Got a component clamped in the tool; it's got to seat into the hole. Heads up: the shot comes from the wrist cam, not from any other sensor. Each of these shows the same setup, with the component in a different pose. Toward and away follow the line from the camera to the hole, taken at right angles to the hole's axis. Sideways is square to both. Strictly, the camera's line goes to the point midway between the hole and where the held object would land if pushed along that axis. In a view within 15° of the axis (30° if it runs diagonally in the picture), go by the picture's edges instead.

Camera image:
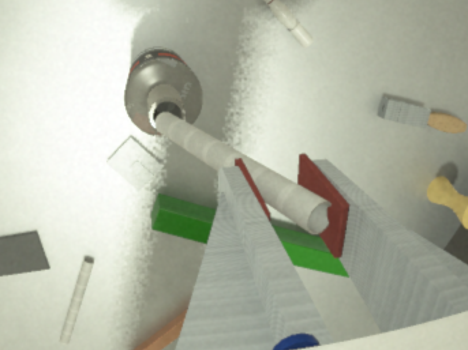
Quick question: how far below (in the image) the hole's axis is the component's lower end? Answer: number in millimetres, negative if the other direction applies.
0.1
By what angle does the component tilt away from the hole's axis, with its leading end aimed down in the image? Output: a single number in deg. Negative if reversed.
-2
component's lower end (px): [164, 122]
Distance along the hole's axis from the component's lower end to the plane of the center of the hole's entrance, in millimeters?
Hard to tell from nearly end-on: about 0 to 16 mm. A side view would settle it.

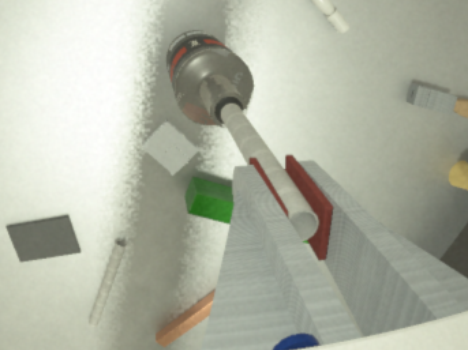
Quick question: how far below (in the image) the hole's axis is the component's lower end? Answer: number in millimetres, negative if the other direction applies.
0.0
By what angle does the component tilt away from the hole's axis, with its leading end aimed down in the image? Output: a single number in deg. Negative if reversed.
0
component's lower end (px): [231, 113]
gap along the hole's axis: 3.9 mm

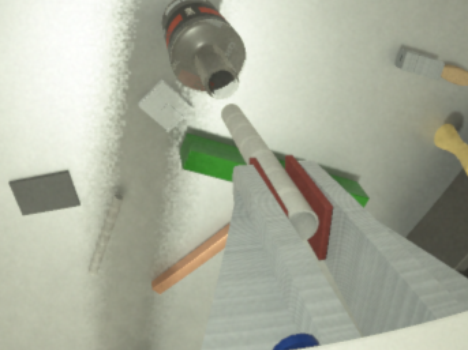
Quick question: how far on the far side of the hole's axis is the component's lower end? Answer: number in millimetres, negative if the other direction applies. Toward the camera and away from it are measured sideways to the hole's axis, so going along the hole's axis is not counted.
4.4
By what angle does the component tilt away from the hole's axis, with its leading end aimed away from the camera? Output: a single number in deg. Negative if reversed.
7
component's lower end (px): [231, 113]
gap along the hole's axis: 19.1 mm

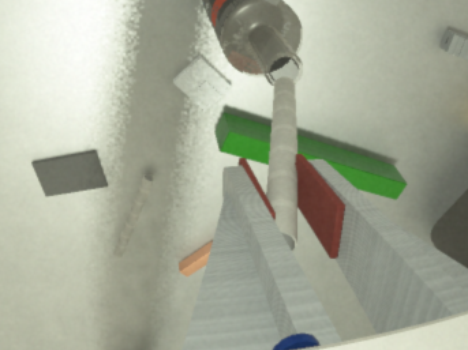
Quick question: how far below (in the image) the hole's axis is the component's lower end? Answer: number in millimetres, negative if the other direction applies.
5.3
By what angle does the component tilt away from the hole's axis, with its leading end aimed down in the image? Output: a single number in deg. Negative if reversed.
0
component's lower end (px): [284, 86]
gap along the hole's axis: 1.9 mm

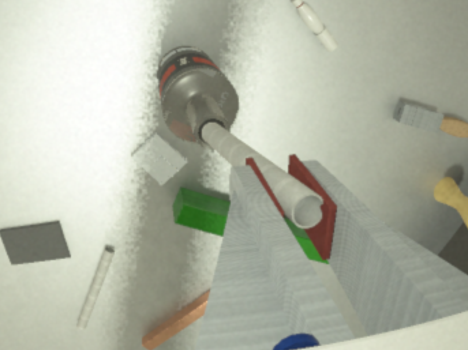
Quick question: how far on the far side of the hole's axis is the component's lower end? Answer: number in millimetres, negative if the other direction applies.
-3.6
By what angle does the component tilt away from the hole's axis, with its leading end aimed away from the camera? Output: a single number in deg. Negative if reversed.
4
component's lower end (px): [211, 132]
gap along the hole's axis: 9.8 mm

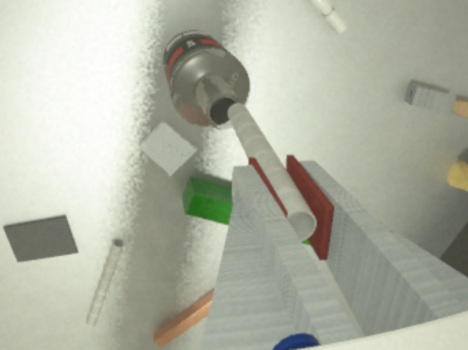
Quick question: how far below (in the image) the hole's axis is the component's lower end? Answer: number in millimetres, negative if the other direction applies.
-0.3
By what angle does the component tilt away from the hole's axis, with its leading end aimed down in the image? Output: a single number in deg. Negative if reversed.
0
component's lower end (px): [237, 113]
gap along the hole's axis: 2.9 mm

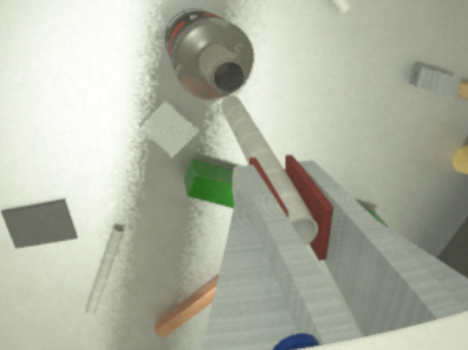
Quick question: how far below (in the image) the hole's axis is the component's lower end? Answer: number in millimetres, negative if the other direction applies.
10.1
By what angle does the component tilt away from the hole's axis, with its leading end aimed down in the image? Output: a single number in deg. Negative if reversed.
-3
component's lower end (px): [231, 105]
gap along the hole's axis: 1.8 mm

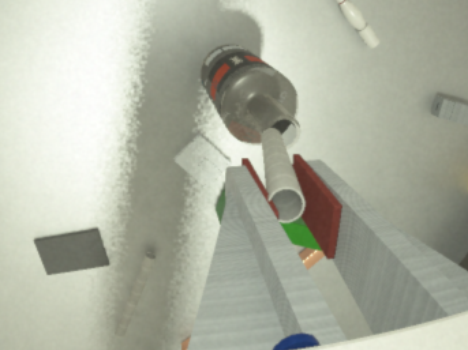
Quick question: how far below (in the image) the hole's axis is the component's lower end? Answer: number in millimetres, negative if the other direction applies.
1.5
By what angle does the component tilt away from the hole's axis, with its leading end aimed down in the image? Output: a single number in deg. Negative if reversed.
10
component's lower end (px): [271, 138]
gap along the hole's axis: 1.3 mm
